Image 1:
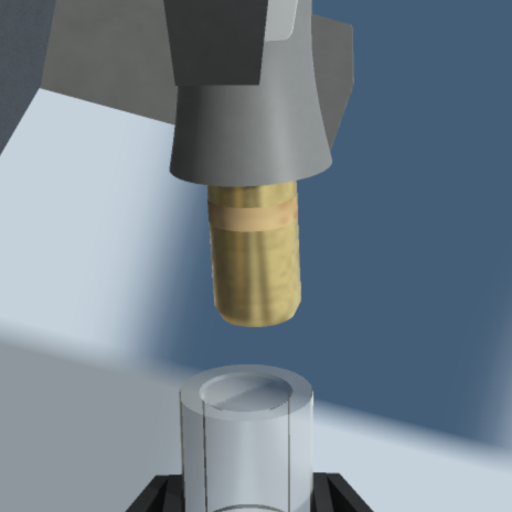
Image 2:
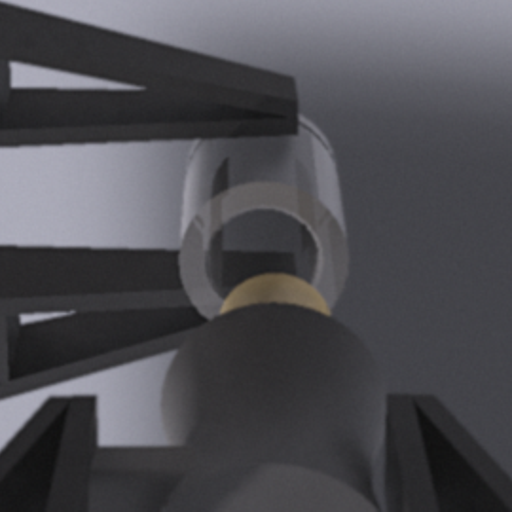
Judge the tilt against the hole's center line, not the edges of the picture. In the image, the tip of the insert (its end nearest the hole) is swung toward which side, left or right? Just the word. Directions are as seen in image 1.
right
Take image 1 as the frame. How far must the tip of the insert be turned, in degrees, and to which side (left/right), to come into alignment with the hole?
2 degrees, left
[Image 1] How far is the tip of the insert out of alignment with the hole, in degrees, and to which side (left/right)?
2 degrees, right
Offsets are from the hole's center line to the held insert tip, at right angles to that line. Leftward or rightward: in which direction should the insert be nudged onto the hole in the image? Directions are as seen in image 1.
Leftward
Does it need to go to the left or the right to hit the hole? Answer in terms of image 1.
left
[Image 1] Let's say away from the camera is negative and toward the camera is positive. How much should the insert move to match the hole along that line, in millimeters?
+1 mm
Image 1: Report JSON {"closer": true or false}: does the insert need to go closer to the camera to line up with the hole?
{"closer": true}
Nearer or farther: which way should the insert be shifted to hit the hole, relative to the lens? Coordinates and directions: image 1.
Nearer
